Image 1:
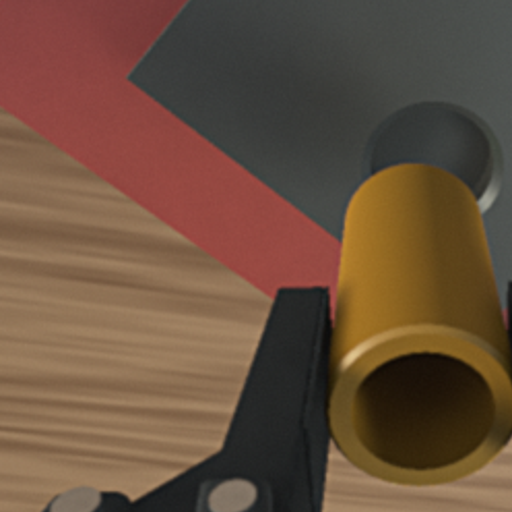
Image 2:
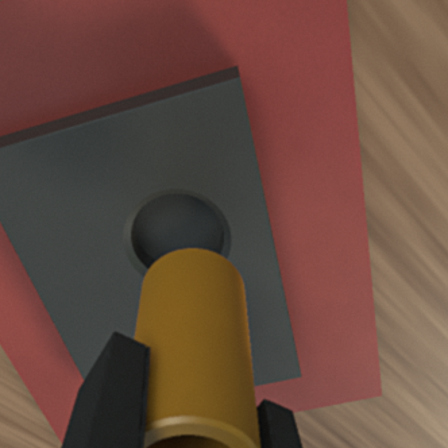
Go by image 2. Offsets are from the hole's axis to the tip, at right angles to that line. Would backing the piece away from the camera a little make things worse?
Yes

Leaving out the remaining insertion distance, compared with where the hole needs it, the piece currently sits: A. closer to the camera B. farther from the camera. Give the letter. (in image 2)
B

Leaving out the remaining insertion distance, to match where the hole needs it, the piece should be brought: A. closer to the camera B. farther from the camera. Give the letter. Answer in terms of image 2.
A

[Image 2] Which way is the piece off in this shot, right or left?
It's off to the right.

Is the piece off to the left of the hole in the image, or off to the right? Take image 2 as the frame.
It's off to the right.

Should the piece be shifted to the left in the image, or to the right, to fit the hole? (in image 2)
It should be shifted to the left.
